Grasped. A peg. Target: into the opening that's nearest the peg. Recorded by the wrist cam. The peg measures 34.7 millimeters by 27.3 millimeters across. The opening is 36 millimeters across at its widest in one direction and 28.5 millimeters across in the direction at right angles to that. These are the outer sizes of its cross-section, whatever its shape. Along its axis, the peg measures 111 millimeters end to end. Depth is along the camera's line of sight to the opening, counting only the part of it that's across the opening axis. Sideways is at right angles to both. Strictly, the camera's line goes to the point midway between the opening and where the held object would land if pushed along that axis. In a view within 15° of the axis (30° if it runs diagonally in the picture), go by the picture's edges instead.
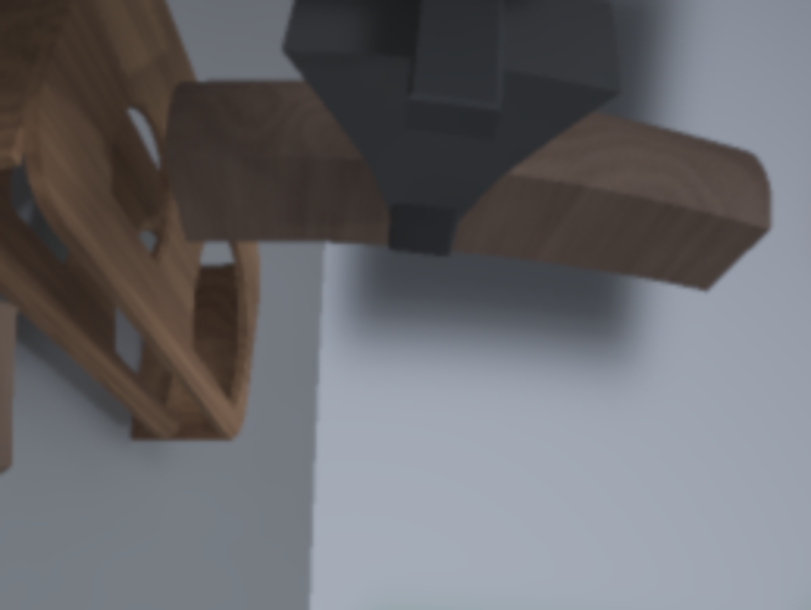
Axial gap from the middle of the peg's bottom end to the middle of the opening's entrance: 10.7 mm
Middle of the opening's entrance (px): (145, 187)

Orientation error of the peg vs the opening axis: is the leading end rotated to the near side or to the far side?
Near side

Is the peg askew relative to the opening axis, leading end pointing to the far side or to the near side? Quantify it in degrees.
7° to the near side
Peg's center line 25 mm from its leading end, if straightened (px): (311, 159)
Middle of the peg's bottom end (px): (181, 165)

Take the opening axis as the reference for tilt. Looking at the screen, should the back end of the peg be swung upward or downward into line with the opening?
upward

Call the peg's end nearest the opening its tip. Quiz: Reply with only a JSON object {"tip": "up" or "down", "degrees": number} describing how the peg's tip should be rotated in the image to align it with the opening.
{"tip": "down", "degrees": 2}
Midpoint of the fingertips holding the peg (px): (427, 164)
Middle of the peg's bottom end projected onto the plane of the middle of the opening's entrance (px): (129, 170)
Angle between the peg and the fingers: 93°

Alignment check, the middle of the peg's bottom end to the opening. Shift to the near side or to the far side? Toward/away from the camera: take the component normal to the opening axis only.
Far side

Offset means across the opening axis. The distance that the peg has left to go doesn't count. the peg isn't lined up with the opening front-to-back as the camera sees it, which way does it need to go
back, away from the camera
